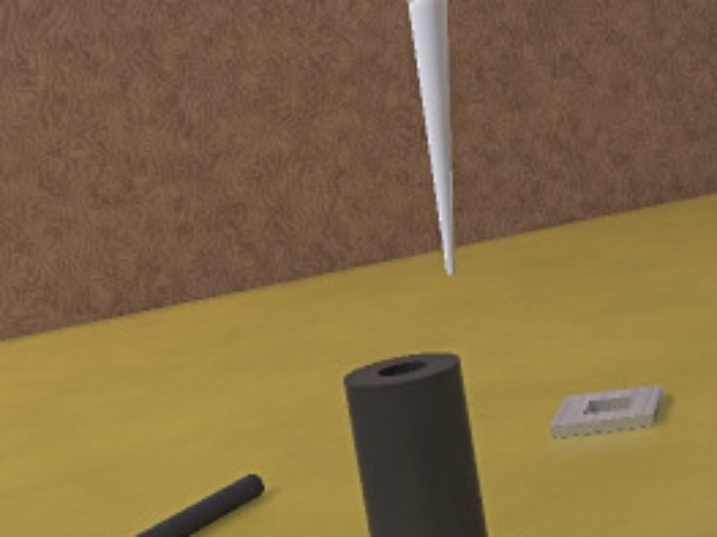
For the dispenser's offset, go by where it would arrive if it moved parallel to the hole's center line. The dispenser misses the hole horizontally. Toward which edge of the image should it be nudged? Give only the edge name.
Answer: left
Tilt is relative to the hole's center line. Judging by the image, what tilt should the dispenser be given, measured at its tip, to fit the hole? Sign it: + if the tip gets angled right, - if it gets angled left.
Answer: 4°
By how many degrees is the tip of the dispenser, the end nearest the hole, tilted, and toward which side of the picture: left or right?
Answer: 4° to the left
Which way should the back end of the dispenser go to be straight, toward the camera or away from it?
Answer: Toward the camera, by 5°.
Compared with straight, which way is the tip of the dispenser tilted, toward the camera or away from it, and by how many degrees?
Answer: Toward the camera, 5°
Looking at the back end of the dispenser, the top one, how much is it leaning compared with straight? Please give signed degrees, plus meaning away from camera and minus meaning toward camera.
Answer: +5°
